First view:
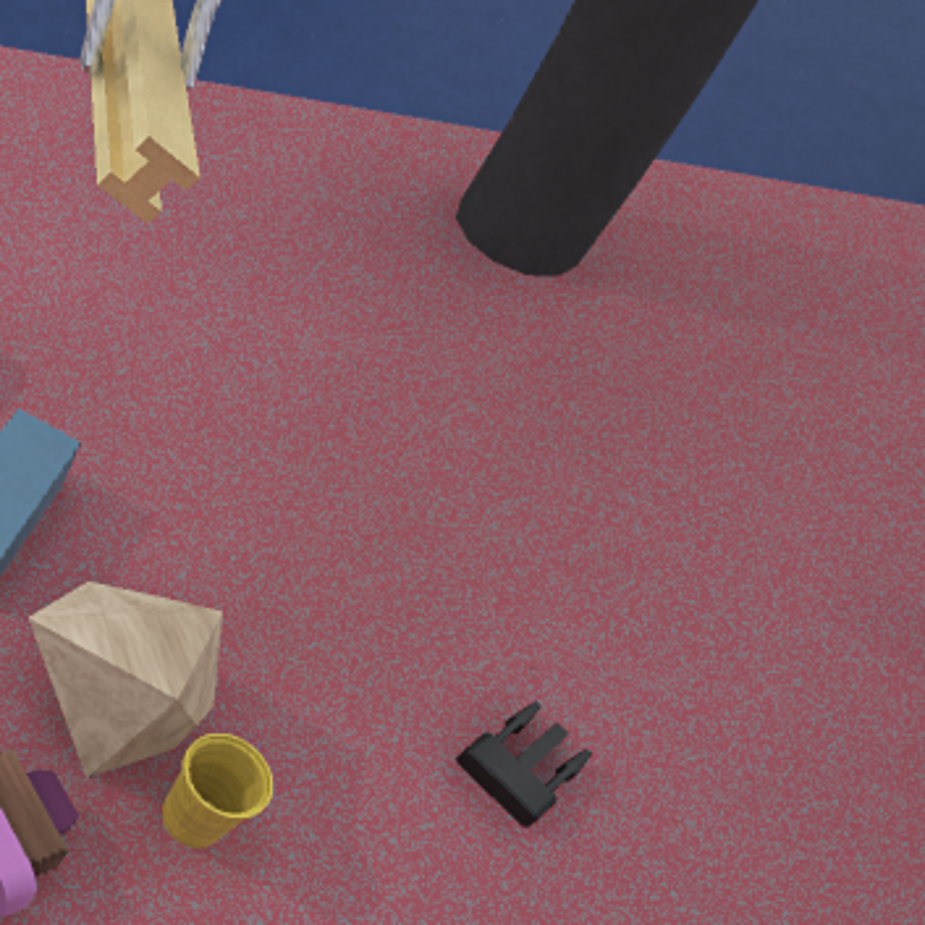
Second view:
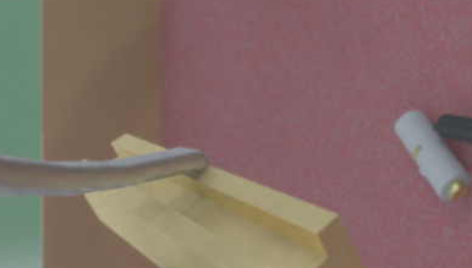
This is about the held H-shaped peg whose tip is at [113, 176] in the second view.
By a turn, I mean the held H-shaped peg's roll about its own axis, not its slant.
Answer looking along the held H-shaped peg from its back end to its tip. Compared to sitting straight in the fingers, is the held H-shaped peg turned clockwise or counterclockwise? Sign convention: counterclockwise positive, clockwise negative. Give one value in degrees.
28
